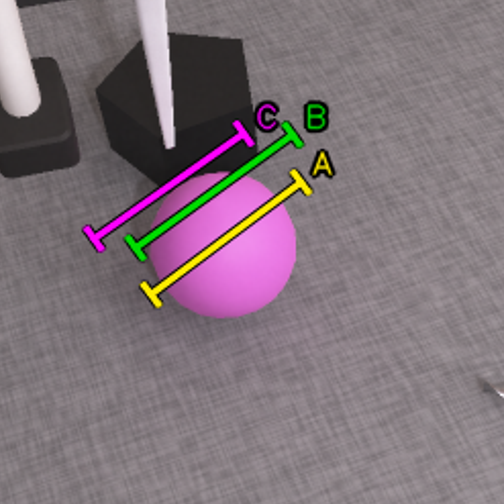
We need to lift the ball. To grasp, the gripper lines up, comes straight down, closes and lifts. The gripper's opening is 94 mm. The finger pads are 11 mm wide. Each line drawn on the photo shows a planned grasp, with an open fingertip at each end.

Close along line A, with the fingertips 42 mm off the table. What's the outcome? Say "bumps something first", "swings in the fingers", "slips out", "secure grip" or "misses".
secure grip
